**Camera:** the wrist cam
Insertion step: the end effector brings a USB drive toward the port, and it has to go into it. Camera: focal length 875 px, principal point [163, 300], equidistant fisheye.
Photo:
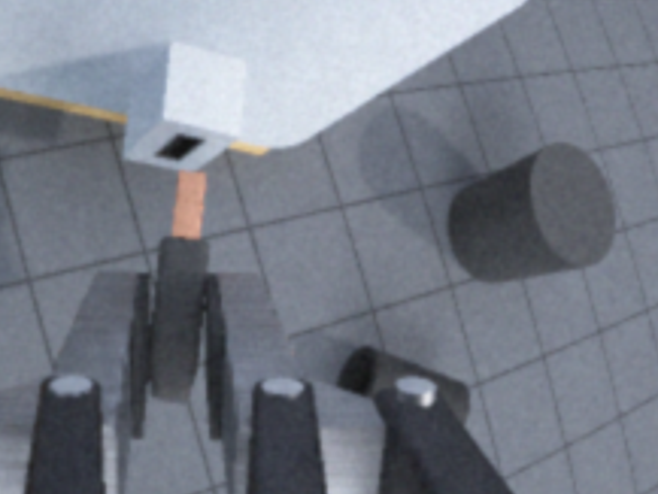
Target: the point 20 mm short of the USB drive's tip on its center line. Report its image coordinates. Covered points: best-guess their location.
[180, 292]
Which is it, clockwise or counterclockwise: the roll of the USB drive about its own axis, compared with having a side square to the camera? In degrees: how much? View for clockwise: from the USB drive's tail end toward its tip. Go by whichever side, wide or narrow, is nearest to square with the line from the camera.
1 degree counterclockwise
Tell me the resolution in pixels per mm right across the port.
5.5
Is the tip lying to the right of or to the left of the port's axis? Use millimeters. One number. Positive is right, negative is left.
2.8
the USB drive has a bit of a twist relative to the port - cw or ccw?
ccw
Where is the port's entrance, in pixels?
[179, 147]
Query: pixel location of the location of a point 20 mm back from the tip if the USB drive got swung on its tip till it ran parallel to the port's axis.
[182, 292]
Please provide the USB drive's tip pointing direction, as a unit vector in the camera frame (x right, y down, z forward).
[0.10, -0.98, 0.18]
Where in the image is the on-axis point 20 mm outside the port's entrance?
[169, 252]
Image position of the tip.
[191, 181]
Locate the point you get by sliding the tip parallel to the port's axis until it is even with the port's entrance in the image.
[195, 141]
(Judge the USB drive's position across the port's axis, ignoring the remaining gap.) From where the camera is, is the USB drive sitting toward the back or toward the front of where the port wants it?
front
